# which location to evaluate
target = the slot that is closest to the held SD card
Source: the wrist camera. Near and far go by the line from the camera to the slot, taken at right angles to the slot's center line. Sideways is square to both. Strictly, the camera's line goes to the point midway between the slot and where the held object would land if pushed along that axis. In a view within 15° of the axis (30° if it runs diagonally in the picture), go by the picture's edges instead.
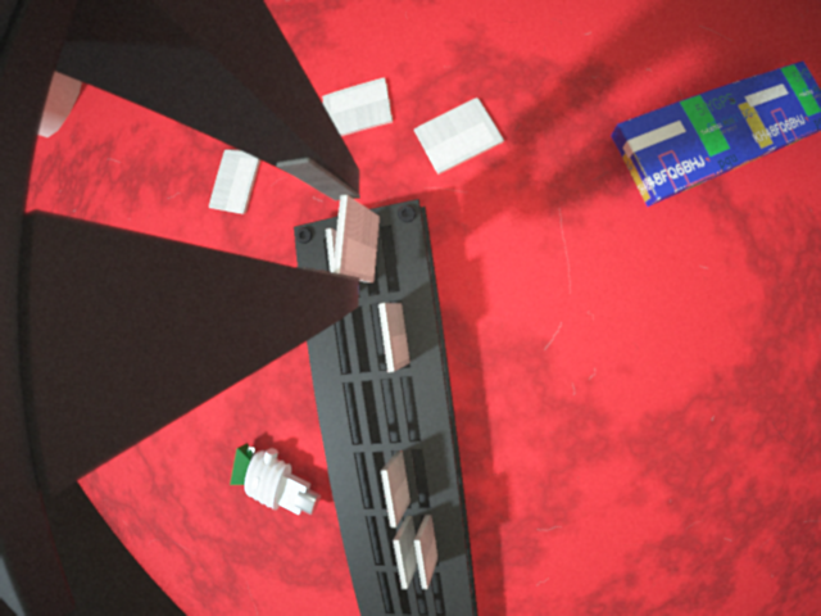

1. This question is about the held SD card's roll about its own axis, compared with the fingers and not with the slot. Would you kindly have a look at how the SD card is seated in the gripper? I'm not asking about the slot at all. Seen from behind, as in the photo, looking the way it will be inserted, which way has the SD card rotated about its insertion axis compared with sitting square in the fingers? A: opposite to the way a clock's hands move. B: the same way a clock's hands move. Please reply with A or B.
B
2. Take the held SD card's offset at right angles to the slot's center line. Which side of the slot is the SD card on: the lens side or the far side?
the far side
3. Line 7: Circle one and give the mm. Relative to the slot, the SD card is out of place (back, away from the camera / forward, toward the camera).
Back, away from the camera, 1.9 mm
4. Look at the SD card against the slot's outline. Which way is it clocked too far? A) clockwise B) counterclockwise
A
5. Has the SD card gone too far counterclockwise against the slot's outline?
No
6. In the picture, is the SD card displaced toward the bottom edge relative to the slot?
No
